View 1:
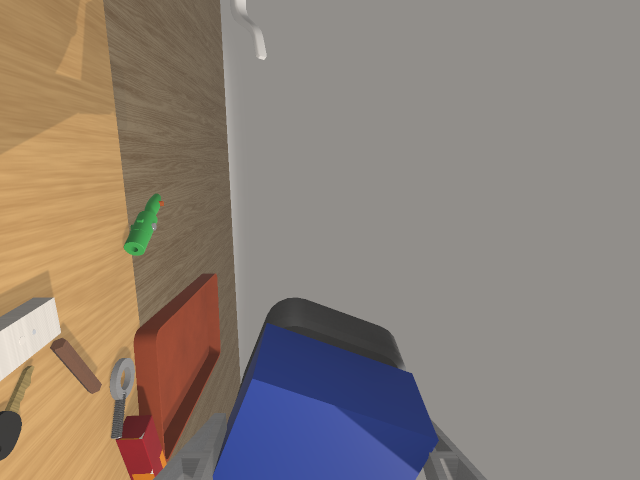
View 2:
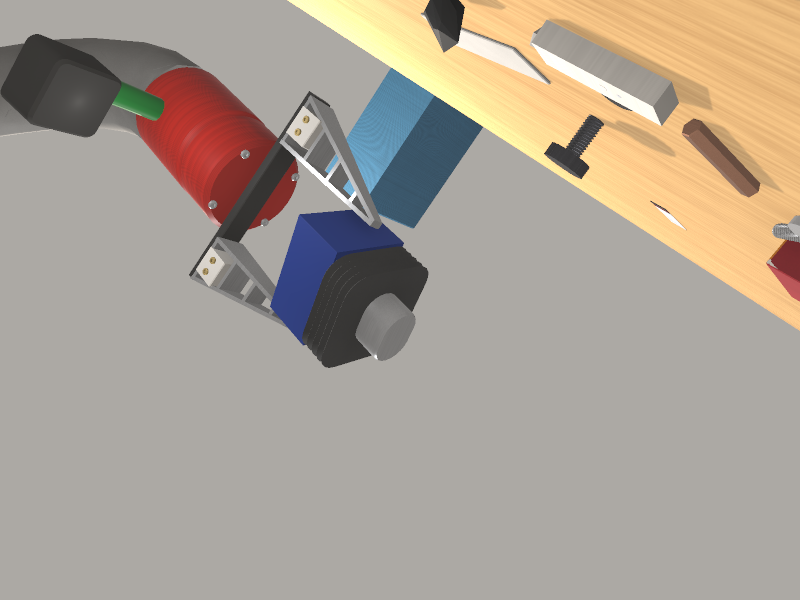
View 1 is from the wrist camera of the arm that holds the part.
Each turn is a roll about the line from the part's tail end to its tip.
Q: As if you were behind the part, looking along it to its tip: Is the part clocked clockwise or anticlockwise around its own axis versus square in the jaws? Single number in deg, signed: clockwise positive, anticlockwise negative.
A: +22
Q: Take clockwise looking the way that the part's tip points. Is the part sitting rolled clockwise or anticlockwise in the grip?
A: Clockwise
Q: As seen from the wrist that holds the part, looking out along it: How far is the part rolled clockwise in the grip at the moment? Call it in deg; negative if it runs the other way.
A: +22
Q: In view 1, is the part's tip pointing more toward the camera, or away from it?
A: Away
